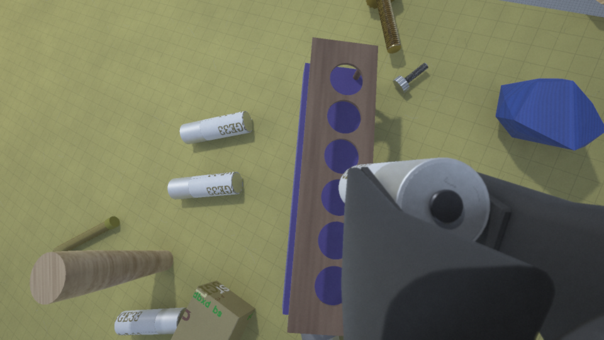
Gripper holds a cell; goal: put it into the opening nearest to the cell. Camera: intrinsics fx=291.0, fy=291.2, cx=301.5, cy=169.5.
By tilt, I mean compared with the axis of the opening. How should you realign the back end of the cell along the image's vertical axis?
Tilt it up
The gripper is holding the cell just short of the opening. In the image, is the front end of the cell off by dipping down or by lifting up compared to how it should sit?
up
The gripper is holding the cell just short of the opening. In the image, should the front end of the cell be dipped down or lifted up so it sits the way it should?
down
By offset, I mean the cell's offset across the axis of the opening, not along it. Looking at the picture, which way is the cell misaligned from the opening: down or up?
Up
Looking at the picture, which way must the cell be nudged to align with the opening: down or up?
Down
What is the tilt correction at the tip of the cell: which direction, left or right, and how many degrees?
Left, 1.9°
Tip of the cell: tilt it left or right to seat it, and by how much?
Left by 1.9°
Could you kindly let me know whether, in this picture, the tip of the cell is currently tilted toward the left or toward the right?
The tip is tilted toward the right.
